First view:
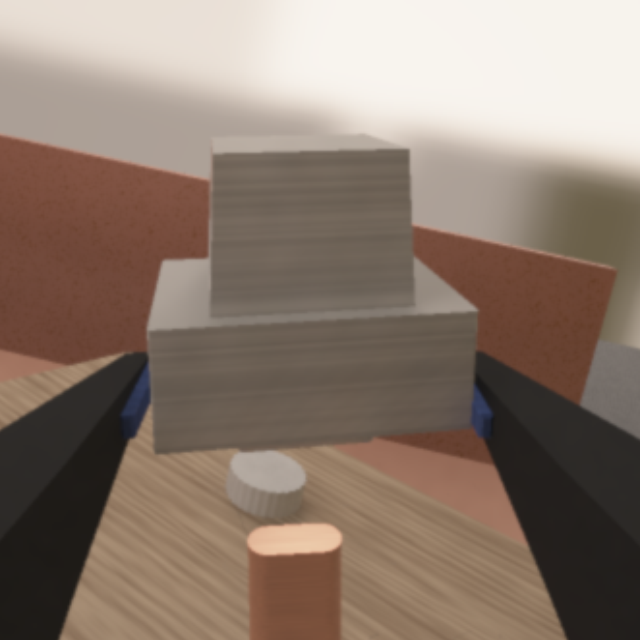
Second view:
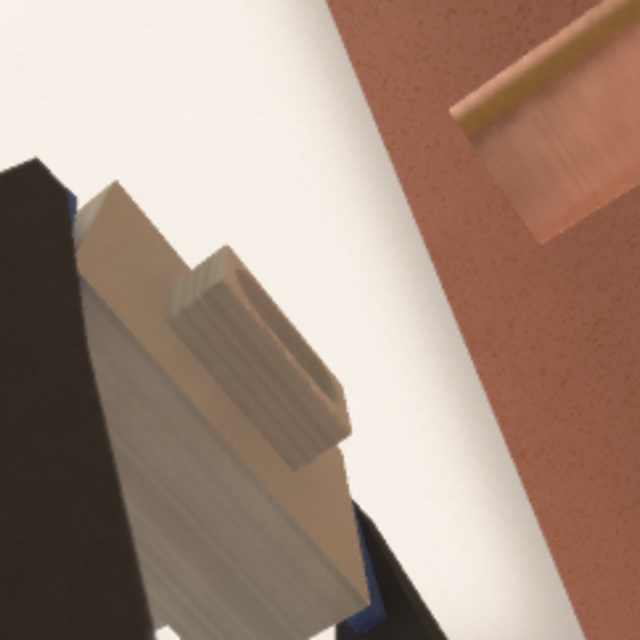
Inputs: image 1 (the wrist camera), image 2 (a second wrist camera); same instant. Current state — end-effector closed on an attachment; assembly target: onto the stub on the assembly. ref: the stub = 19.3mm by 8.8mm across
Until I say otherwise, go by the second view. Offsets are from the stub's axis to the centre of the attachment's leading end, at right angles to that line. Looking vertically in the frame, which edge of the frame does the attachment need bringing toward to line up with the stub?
The top edge
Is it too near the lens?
Yes
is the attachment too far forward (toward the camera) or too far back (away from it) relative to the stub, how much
too far forward, 7.5 mm
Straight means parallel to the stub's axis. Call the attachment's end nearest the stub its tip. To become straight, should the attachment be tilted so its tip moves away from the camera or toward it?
It should be tilted so its tip moves toward the camera.
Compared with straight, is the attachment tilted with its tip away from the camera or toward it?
It's tilted with its tip away from the camera.
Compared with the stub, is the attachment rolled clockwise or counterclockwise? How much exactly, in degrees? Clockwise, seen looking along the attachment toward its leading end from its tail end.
3° counterclockwise
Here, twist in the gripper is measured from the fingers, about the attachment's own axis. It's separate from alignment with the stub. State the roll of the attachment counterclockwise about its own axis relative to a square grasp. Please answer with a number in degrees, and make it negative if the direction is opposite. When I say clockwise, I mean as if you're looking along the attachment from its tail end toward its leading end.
8
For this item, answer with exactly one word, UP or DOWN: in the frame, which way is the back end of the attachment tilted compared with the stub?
DOWN
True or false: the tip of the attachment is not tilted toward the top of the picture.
False
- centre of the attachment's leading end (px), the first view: [301, 427]
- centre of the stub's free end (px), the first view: [294, 538]
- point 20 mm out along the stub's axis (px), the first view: [293, 446]
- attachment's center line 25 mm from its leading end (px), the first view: [300, 300]
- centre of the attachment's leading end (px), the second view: [288, 336]
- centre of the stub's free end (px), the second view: [495, 178]
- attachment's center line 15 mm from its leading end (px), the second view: [189, 405]
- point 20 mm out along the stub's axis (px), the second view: [346, 276]
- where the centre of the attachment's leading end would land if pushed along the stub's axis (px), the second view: [505, 195]
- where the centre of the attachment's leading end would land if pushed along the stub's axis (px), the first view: [302, 565]
